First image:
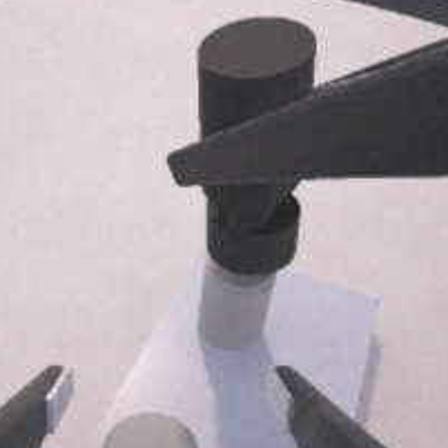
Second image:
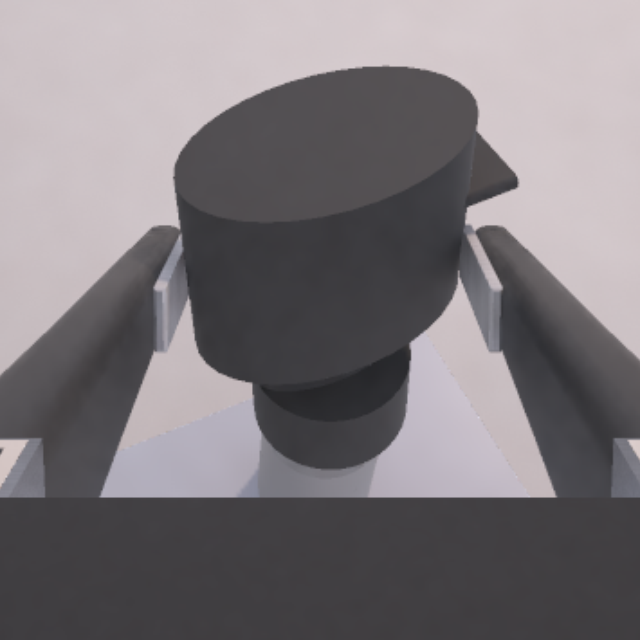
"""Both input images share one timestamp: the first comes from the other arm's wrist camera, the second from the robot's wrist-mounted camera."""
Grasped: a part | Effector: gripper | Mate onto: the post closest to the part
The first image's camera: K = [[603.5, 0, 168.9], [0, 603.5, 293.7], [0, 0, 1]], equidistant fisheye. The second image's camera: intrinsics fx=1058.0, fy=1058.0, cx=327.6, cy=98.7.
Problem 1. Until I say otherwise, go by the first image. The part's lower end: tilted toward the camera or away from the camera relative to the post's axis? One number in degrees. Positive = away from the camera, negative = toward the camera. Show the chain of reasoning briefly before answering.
Lower end at (251,245)
50 mm back along its center line: (257,108)
If it were straight, that would be at (276,108)
The difference has a component of 2.1 px toward the camera
At about 1.47 px/mm, that's 2.1 / 1.47 = 1.4 mm
Its tail end leans asin(1.4 / 50) = 2° that way, so its lower end points away from the camera
=> +2
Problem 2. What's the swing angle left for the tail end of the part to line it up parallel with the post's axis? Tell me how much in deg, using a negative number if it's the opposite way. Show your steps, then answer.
Lower end at (251,245)
50 mm back along its center line: (257,108)
If it were straight, that would be at (276,108)
The difference has a component of 18.5 px left
At about 3.58 px/mm, that's 18.5 / 3.58 = 5.2 mm
Its tail end leans asin(5.2 / 50) = 6° that way, so its lower end points right
=> -6
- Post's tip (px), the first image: (241,265)
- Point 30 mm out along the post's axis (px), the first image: (254,192)
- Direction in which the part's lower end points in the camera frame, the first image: [0.05, 0.72, 0.69]
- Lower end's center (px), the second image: (330,400)
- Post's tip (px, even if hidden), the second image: (324,415)
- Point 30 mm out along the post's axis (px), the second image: (337,333)
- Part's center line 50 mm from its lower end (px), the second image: (330,225)
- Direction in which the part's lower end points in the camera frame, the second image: [0.00, 0.76, 0.65]
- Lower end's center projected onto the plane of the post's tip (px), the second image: (326,426)
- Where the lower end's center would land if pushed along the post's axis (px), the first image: (247,269)
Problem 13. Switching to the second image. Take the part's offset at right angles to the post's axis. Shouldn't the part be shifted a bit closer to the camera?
No
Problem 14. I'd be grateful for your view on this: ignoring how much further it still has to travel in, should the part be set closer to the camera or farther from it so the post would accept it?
farther
